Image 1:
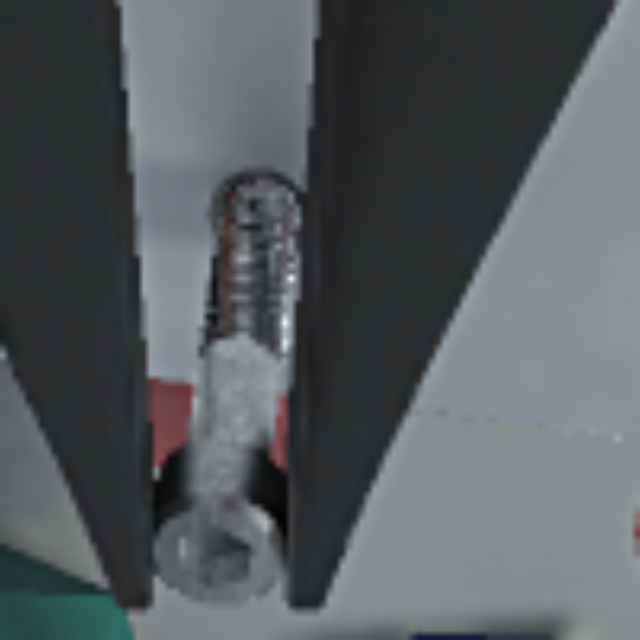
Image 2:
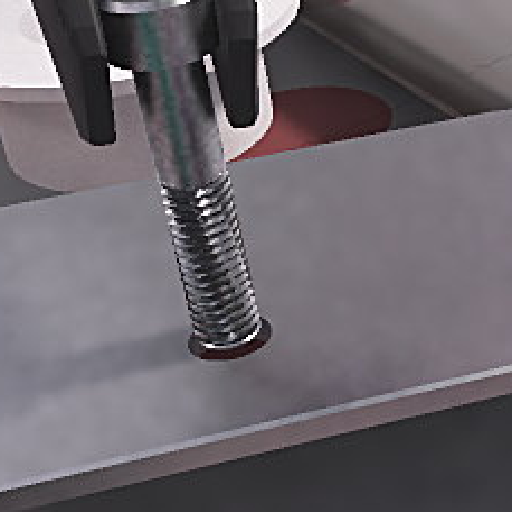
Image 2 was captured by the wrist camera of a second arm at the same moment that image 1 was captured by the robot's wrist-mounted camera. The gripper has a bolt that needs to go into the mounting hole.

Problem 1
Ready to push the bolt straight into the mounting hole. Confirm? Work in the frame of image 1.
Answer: Yes. It's lined up and straight, so slide it straight in.
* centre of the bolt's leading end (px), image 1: [260, 213]
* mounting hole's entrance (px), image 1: [260, 218]
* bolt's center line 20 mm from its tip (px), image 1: [234, 411]
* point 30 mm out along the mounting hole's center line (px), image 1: [222, 523]
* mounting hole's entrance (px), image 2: [230, 337]
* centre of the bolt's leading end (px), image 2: [228, 332]
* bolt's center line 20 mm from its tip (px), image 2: [183, 134]
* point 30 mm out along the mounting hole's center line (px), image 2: [160, 26]
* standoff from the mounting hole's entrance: 0.2 mm
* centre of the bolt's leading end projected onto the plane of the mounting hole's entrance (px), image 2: [229, 334]
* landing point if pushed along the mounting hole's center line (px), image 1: [260, 212]
